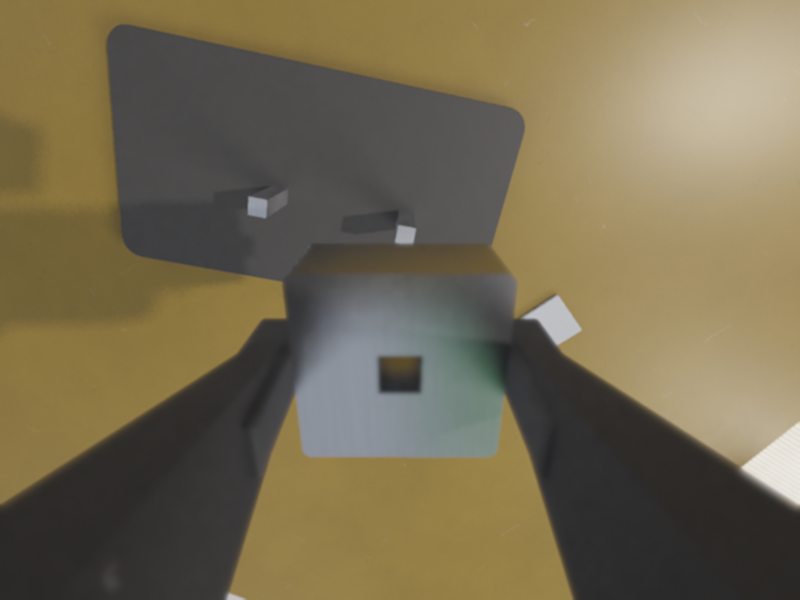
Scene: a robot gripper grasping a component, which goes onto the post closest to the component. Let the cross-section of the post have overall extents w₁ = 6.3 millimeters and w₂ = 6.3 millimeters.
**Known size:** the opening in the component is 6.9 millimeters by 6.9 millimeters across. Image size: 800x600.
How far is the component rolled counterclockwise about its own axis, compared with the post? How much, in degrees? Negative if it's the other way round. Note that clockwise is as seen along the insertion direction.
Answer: 11
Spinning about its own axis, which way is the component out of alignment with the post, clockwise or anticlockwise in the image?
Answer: It's out anticlockwise.
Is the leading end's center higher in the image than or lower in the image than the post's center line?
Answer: lower
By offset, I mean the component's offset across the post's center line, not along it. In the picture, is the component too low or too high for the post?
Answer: It's too low in the picture.
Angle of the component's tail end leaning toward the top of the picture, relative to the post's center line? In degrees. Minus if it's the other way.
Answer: 0
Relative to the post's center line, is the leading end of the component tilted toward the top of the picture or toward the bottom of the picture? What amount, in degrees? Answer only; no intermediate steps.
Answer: 0°
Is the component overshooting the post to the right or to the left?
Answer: left
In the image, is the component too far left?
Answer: Yes
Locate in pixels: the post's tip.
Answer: [405, 235]
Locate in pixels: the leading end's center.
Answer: [400, 326]
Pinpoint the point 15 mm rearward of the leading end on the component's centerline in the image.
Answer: [399, 368]
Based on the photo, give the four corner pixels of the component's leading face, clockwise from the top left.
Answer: [306, 242], [493, 242], [479, 397], [320, 397]
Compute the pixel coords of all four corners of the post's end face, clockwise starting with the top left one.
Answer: [398, 225], [416, 228], [412, 245], [395, 242]
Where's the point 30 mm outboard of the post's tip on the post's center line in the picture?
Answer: [406, 261]
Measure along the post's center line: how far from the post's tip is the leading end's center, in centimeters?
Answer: Can't tell exactly when looking along the axis: roughly 6.30 to 7.80 cm. A side view would help.
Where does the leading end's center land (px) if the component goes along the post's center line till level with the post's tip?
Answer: [400, 237]
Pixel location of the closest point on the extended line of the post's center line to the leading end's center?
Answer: [409, 323]
